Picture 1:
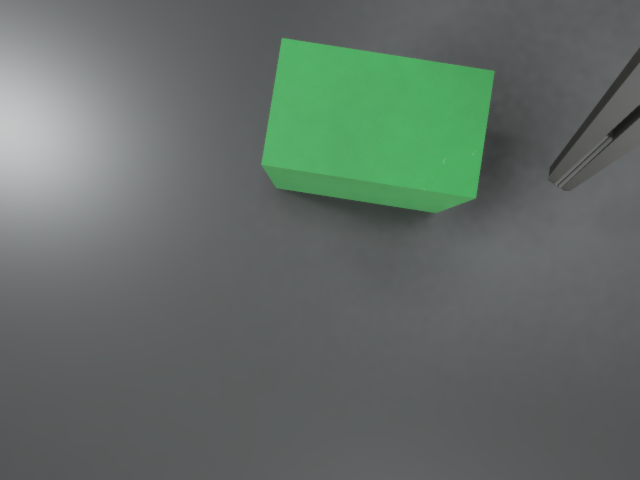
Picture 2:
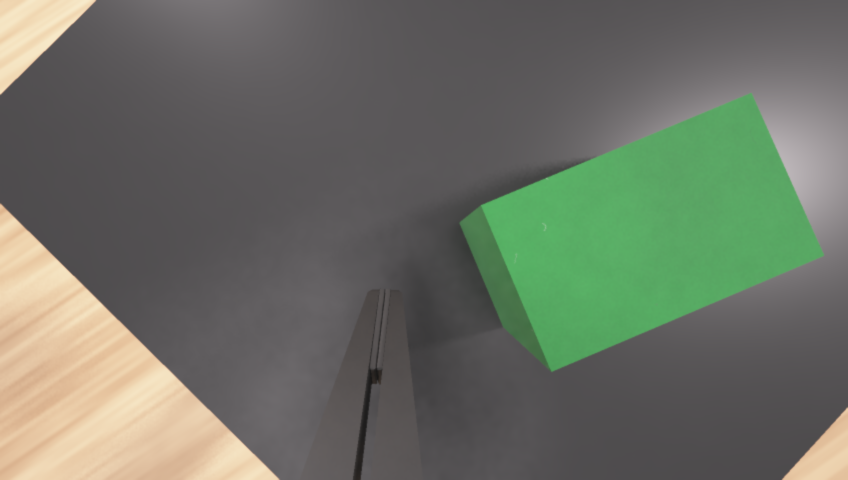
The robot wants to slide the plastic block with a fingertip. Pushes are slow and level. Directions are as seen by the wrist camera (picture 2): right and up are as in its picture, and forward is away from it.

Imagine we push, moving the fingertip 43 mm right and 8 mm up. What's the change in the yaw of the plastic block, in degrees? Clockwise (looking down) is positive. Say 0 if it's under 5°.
0

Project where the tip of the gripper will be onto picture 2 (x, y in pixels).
[537, 268]
